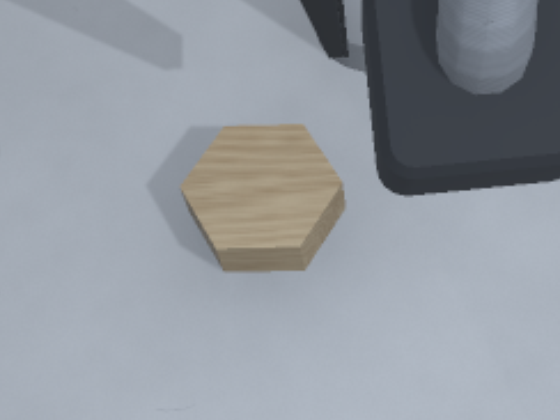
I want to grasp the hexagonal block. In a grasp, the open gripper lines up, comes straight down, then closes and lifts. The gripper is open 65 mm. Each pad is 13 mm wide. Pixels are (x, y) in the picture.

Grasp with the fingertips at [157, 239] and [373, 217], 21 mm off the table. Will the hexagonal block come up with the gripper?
No
